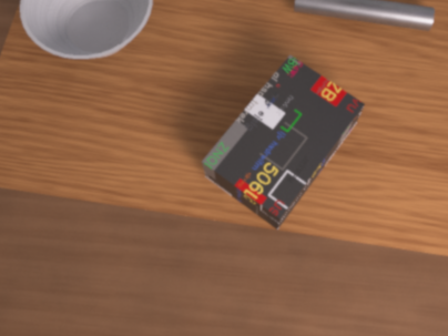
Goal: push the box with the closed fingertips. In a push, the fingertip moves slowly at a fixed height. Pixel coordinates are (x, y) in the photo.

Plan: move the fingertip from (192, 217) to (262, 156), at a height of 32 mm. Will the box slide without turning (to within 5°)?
Yes.
